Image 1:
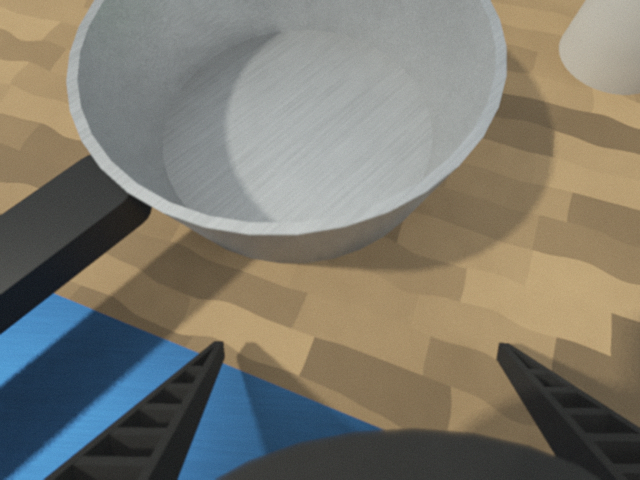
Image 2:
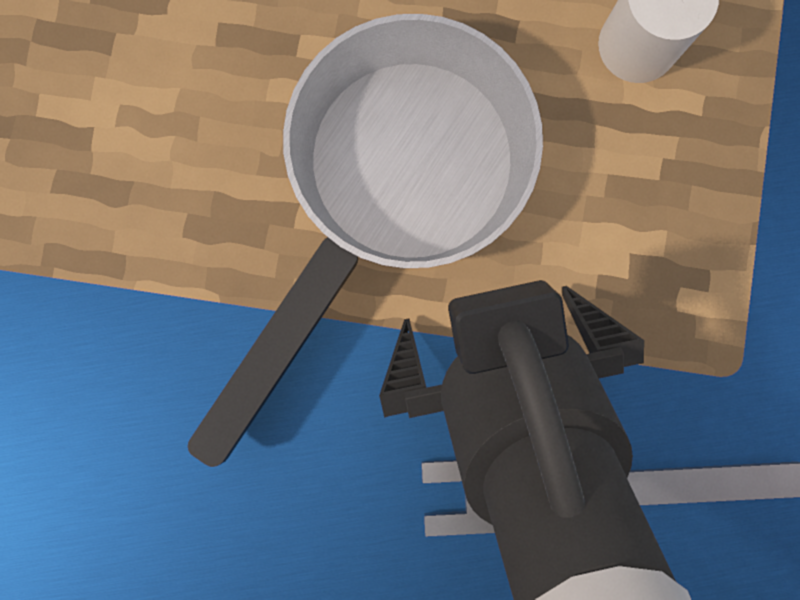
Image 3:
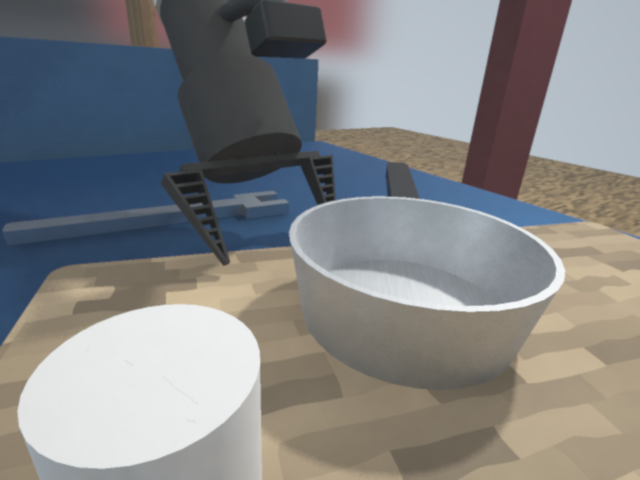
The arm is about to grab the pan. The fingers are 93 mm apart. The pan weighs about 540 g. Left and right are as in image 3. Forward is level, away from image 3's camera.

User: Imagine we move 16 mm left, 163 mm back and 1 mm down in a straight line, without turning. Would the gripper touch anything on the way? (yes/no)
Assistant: yes
